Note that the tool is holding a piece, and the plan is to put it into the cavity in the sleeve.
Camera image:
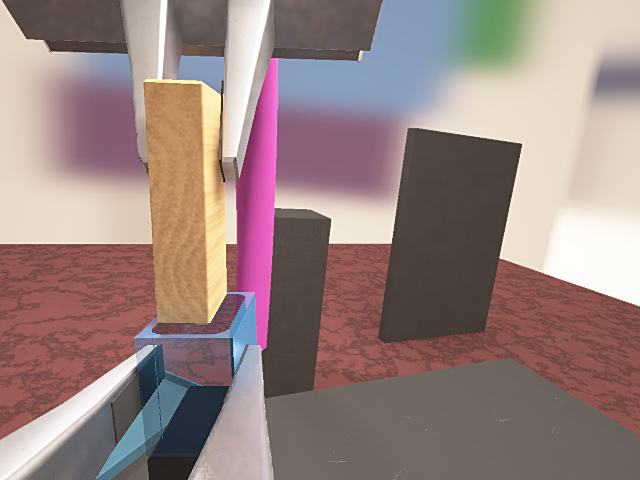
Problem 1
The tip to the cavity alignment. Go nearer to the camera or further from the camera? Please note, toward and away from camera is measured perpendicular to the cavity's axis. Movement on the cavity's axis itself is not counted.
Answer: nearer
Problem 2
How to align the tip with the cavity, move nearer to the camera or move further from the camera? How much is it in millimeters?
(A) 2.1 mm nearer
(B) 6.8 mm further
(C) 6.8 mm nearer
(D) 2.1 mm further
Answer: A
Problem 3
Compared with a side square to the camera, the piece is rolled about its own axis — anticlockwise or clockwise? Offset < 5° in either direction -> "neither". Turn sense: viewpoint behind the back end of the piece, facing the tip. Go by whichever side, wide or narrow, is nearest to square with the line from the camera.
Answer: clockwise
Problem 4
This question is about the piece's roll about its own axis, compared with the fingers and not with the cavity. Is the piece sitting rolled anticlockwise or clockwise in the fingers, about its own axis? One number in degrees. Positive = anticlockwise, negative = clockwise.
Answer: -5
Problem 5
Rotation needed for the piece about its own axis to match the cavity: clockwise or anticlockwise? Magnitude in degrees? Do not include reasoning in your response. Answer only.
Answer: 2° clockwise
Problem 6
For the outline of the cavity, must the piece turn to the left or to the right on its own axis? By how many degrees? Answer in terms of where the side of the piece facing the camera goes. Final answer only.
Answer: 2° left
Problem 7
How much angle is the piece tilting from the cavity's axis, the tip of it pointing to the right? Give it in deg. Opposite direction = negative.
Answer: -2
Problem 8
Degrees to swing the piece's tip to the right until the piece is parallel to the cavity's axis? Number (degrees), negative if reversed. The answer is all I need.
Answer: +2
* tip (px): (195, 308)
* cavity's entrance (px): (203, 311)
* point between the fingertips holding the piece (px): (191, 171)
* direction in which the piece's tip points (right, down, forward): [-0.03, 0.98, 0.21]
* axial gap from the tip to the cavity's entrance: 0.4 mm
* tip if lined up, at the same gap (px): (203, 310)
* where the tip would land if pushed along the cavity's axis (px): (195, 310)
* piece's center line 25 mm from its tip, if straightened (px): (189, 231)
